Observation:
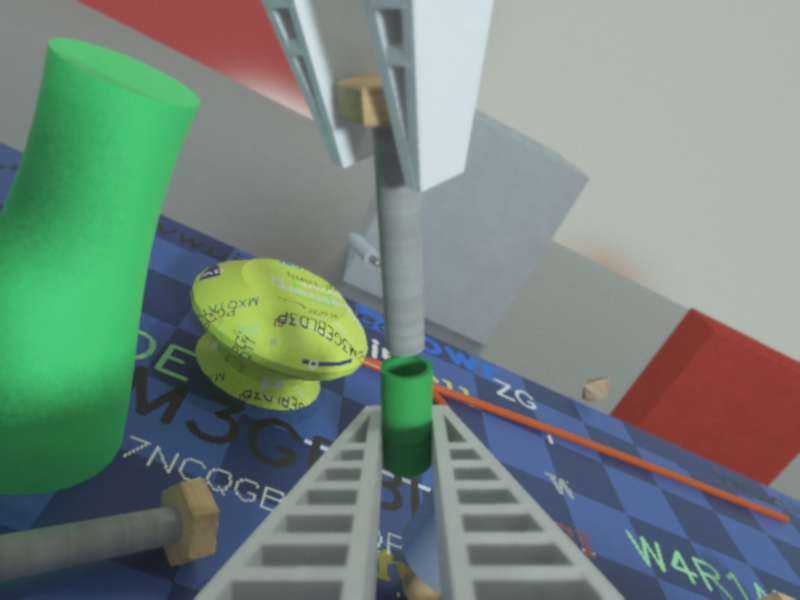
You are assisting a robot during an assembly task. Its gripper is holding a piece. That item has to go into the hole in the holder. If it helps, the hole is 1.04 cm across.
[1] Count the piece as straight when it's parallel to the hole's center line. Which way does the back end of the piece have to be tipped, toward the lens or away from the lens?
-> Away from the lens
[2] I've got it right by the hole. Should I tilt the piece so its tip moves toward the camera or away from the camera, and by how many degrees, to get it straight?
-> Tip toward the camera, 5°
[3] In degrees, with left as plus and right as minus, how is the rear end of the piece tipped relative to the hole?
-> +2°
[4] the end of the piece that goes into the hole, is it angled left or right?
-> right
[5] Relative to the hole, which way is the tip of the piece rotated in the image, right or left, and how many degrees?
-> Right, 2 degrees
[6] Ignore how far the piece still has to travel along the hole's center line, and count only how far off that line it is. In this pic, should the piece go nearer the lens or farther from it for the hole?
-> Nearer
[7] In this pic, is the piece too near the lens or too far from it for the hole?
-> Too far
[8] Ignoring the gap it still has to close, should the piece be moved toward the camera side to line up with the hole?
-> Yes
